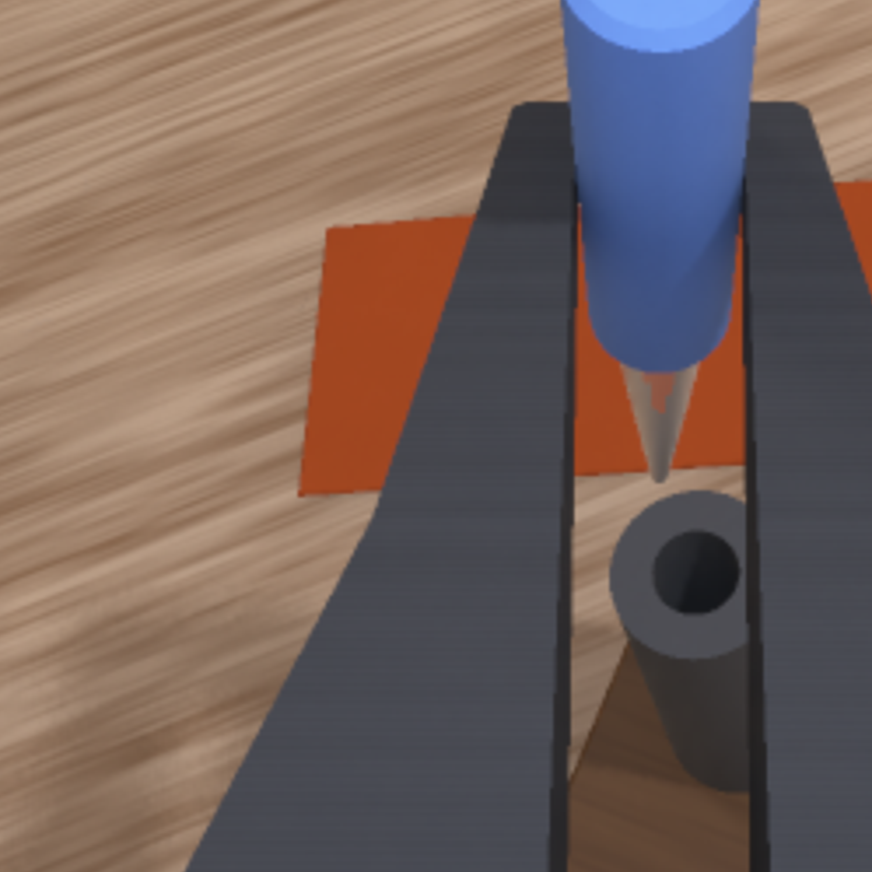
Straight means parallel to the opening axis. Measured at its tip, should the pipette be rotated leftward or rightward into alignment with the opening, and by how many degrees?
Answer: Rightward, 5°
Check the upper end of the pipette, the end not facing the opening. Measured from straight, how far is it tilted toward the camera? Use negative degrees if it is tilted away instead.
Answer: 10°
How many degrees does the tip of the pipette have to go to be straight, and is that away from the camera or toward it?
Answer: 10°, toward the camera
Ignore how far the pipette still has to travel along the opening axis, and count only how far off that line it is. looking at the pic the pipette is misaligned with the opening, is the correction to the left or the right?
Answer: to the right
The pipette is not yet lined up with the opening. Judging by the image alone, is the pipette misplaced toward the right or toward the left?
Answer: Toward the left
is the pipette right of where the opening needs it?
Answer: no
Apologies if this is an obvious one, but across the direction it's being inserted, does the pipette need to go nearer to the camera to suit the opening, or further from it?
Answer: nearer
